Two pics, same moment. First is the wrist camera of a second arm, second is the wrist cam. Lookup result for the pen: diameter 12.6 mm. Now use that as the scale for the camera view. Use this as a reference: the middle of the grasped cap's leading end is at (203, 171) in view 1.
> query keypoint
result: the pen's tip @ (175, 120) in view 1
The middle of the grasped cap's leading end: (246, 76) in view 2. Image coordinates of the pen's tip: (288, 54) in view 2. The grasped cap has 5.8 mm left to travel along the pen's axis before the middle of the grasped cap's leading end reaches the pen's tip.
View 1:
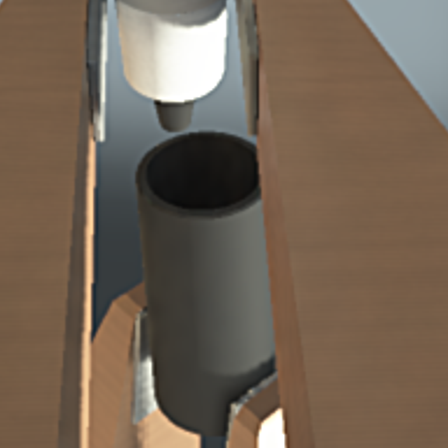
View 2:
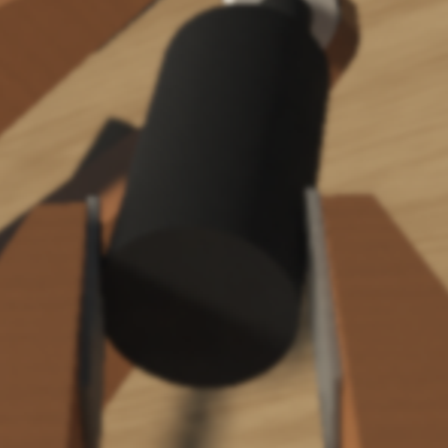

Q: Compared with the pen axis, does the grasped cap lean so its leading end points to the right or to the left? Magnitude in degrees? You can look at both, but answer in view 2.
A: 9° right
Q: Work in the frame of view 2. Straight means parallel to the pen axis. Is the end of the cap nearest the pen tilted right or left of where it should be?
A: right
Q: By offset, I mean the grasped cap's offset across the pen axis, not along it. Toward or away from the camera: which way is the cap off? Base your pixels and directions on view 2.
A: Toward the camera
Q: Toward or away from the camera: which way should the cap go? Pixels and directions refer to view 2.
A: Away from the camera
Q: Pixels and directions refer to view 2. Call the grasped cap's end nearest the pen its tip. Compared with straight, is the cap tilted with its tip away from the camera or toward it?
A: It's tilted with its tip toward the camera.
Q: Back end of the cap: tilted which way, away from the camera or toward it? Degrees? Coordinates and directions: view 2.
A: Away from the camera, 4°
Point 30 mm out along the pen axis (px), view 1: (180, 277)
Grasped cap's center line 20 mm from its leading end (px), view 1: (210, 295)
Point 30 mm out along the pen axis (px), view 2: (309, 204)
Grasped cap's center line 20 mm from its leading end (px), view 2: (221, 194)
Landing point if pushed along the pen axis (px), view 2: (243, 51)
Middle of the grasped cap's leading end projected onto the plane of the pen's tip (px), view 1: (203, 138)
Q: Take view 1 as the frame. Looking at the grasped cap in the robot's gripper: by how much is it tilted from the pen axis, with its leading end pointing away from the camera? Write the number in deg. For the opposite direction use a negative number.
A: 10
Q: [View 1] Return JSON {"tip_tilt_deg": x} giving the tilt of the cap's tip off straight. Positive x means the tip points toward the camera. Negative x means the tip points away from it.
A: {"tip_tilt_deg": -10}
